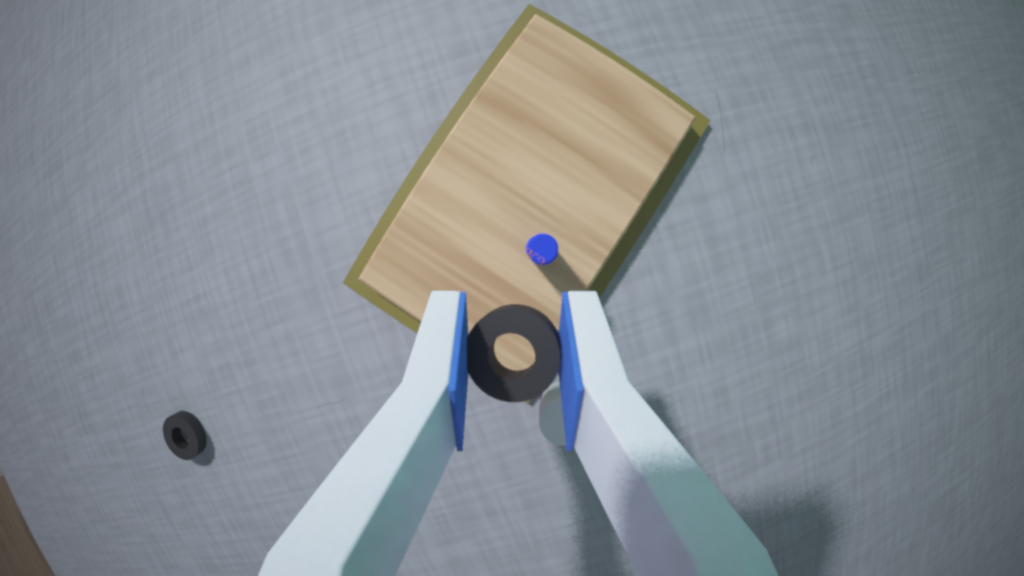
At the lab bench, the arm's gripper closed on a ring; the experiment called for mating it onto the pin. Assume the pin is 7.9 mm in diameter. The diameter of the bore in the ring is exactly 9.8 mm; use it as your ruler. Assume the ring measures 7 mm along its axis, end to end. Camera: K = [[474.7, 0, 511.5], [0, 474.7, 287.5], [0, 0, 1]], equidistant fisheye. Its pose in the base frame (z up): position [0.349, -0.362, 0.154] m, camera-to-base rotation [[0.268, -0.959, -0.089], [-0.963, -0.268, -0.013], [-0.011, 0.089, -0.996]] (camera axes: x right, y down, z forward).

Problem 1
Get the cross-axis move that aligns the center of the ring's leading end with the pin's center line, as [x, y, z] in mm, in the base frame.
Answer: [22.6, -0.5, 0.0]
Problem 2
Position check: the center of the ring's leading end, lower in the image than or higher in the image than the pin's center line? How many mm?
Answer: 21.6 mm lower
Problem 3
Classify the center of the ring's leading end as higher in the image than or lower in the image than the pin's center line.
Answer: Lower
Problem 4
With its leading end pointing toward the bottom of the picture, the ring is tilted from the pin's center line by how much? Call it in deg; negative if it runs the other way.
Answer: -1
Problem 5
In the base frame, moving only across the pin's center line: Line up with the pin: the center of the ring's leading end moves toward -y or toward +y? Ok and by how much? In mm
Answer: 0.5 mm -y
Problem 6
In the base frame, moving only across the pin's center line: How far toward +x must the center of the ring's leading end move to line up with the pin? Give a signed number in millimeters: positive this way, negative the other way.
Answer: 22.6
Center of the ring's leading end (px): (516, 348)
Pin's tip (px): (543, 249)
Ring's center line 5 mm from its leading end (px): (512, 354)
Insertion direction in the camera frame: [0.01, -0.09, 1.00]
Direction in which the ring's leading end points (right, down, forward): [0.16, -0.11, 0.98]
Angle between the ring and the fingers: 31°
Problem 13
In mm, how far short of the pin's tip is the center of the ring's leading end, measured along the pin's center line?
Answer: Unclear from nearly end-on: roughly 9 to 21 mm. A look from the side would help.
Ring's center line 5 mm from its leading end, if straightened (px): (516, 354)
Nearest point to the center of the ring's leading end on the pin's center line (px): (546, 249)
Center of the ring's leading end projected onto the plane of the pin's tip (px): (516, 335)
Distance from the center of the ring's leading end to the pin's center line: 22.6 mm
